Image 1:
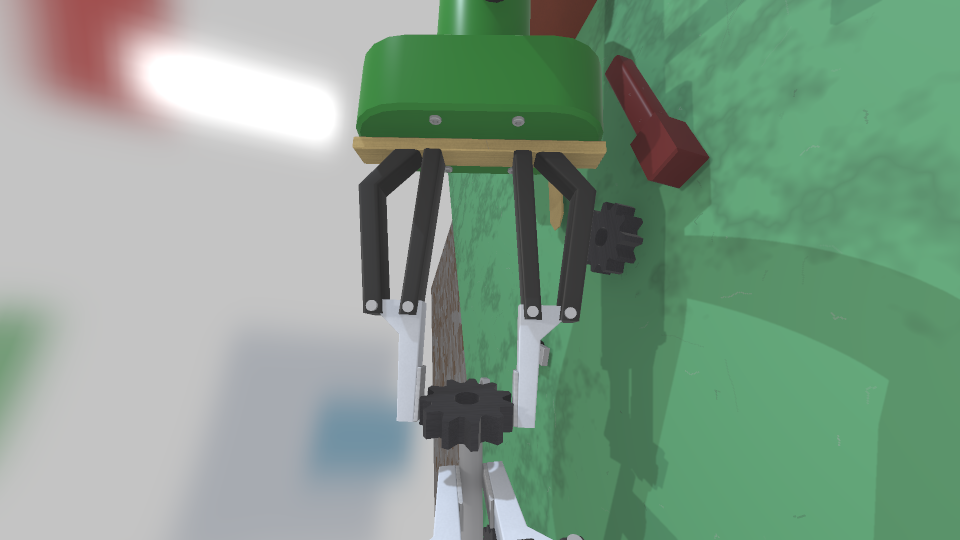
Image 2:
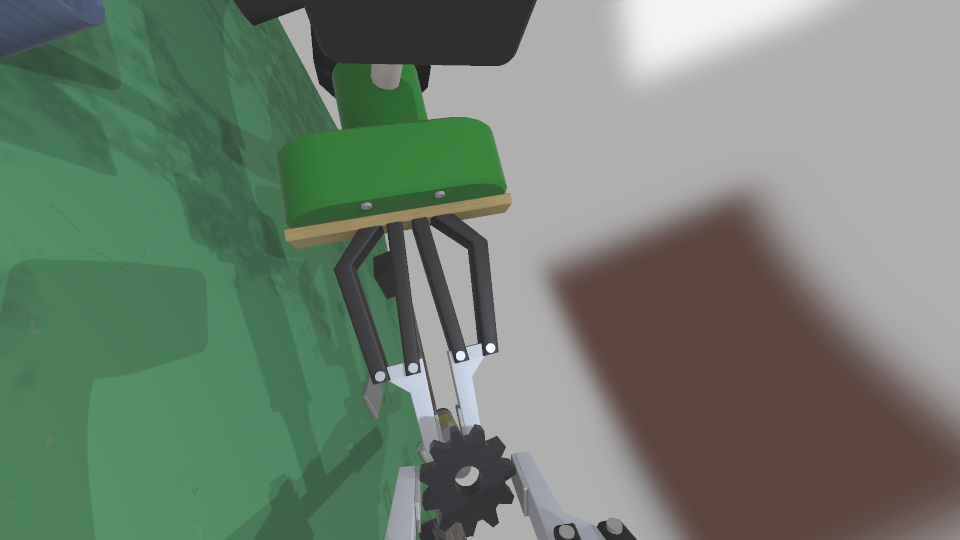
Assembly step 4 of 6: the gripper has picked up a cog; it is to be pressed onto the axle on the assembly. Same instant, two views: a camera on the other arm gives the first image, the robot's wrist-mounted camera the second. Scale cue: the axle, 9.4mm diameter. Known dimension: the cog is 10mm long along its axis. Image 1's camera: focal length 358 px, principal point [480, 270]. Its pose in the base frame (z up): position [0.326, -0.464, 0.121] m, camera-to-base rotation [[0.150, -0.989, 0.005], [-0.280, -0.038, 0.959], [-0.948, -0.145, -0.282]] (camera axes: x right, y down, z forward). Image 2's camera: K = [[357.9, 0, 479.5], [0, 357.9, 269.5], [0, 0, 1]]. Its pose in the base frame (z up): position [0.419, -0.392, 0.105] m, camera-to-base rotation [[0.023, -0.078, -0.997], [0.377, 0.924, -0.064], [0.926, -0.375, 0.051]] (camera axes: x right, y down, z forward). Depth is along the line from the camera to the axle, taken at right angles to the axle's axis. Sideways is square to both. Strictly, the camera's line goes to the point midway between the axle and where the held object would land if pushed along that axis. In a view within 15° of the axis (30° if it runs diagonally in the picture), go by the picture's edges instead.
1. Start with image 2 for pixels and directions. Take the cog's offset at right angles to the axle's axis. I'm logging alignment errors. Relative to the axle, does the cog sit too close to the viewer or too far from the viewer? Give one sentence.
It sits too far from the viewer.
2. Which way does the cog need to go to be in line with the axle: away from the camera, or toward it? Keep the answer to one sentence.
It needs to go toward the camera.
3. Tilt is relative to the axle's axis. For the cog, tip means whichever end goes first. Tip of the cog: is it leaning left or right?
Right.
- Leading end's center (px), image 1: [466, 422]
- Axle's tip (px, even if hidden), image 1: [470, 438]
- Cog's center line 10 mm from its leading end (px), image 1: [467, 399]
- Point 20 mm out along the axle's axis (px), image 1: [470, 391]
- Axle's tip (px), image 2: [460, 466]
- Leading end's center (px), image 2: [466, 472]
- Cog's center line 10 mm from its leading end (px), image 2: [468, 480]
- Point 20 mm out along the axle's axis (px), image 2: [466, 482]
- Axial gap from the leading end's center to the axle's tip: 6.3 mm
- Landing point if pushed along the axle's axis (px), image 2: [464, 467]
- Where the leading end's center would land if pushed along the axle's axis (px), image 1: [466, 437]
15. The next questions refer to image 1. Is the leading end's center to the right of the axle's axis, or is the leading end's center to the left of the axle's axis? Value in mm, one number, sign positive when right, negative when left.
-1.6
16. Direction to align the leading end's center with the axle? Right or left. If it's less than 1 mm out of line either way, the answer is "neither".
Right
